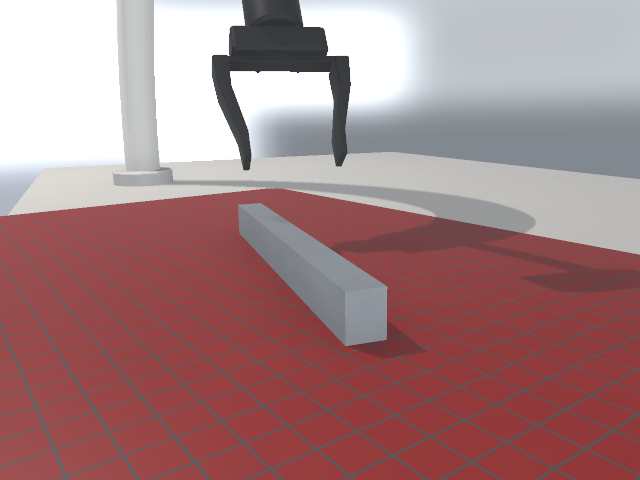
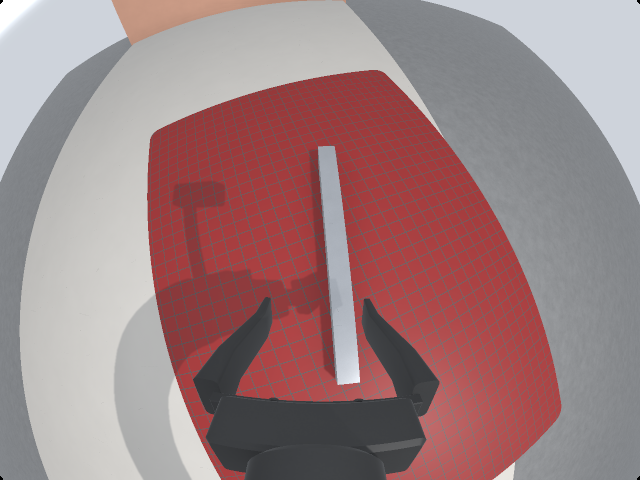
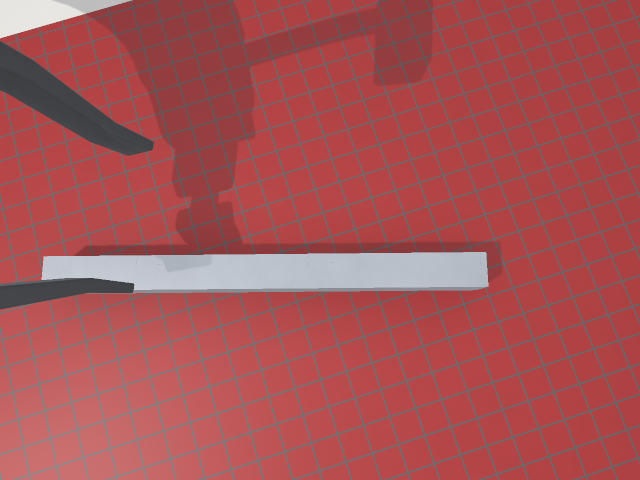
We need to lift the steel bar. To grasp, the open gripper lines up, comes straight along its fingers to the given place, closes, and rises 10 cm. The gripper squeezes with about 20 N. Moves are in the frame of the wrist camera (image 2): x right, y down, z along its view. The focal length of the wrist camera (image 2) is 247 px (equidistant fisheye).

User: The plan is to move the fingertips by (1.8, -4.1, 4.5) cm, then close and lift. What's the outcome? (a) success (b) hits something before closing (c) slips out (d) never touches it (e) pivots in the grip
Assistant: d

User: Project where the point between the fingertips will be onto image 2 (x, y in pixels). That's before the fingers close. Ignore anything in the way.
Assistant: (337, 253)

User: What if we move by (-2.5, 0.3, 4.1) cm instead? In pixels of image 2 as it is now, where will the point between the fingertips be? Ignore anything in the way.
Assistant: (289, 301)

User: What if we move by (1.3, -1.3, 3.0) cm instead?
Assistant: (332, 286)

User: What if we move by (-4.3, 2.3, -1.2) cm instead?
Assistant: (257, 344)
